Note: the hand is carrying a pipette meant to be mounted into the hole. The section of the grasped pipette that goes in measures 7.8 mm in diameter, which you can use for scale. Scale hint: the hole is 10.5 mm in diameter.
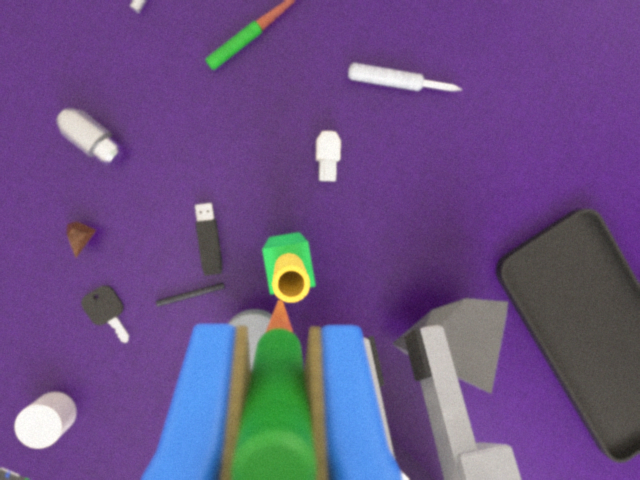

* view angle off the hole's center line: 9.0°
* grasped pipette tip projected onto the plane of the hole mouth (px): (280, 287)
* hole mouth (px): (291, 283)
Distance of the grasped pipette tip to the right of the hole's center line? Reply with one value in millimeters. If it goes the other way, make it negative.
-4
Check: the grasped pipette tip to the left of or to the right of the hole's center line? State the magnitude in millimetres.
4 mm left
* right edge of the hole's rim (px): (304, 283)
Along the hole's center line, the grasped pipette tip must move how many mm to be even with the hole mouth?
Unclear when looking along the axis: about 19 to 37 mm. A look from the side would help.
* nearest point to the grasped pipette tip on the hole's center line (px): (293, 297)
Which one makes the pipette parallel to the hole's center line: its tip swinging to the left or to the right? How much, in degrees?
0.2° left
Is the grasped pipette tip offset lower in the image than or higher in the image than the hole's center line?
lower
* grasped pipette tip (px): (280, 302)
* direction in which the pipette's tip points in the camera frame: [-0.08, -0.06, 1.00]
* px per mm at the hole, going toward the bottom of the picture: 2.6
